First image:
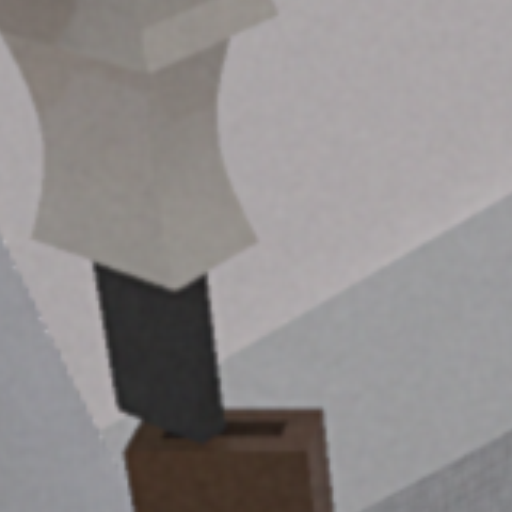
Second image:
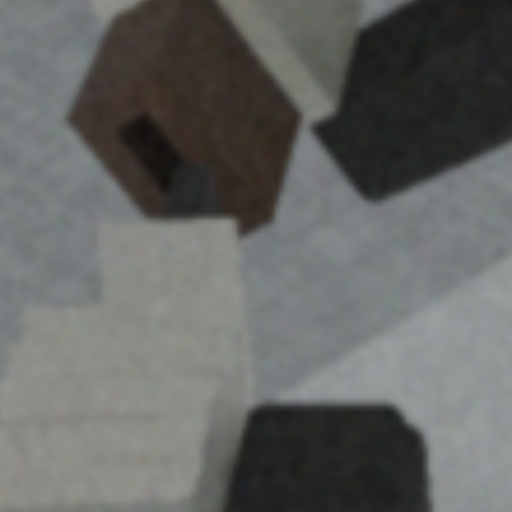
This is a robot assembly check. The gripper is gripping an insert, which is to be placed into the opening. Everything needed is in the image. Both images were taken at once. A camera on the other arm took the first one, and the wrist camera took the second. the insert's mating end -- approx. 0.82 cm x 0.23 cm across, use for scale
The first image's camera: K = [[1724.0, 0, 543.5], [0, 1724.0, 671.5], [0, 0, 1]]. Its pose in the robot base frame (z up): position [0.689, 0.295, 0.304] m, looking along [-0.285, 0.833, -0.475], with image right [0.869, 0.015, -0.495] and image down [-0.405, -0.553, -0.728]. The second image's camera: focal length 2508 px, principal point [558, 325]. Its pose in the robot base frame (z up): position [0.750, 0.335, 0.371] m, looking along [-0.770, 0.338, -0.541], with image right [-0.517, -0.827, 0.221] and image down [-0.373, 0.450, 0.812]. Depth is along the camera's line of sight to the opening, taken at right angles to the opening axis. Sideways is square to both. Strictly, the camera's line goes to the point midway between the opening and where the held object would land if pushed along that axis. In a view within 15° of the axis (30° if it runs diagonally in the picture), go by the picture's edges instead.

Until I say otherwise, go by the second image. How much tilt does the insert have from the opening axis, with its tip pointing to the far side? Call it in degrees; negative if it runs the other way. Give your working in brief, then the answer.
If it were straight, the insert would be seen about 32° from end-on
It's seen about 25° from end-on
Its tail end leans 32 - 25 = 7° to the near side, so its tip points to the far side
So: 7
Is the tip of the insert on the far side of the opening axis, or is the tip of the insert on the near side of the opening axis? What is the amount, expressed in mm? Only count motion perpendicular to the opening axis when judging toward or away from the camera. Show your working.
The second image: tip at [202, 220], opening at [170, 171]
The first image: tip at [171, 421], opening at [225, 429]
Let g be the gap along the axis, d the offset away from the second image's camera, and s the offset to the right in the second image
s ≈ 3.0 mm
In the second image it looks 2.3 mm out along the axis: 0.52 g + 0.85 d - 0.01 s = 2.3
In the first image it looks 1.0 mm out along the axis: 0.91 g + 0.39 d - 0.16 s = 1.0
Solving: g = 0.6 mm, d = 2.4 mm
So: Far side, 2.4 mm
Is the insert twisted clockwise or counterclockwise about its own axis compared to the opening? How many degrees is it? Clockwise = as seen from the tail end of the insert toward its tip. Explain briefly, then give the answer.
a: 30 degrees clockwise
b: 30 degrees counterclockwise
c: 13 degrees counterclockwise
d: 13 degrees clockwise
Across its tip, its midline runs from [185, 221] to [219, 219]
Matched to the opening, that would run from [188, 228] to [216, 212]
So it's rolled about 30° clockwise
So: a
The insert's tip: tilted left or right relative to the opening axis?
Left
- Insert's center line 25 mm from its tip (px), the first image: [121, 73]
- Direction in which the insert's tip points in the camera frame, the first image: [-0.02, 0.76, 0.64]
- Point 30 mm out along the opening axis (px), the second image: [71, 439]
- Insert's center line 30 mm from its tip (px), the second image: [143, 449]
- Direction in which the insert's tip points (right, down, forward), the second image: [-0.02, -0.45, 0.89]
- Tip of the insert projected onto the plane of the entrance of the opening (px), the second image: [203, 215]
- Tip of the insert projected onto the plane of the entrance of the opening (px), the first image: [172, 428]
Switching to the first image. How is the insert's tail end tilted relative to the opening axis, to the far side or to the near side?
Near side
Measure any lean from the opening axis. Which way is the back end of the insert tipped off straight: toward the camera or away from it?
The back end is tipped toward the camera.
